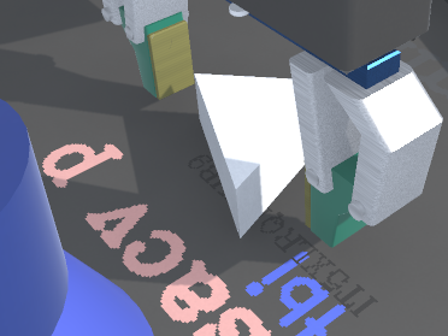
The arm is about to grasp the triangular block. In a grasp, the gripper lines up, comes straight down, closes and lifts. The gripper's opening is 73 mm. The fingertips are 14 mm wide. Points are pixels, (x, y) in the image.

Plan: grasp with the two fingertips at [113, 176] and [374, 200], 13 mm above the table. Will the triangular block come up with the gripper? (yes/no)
yes
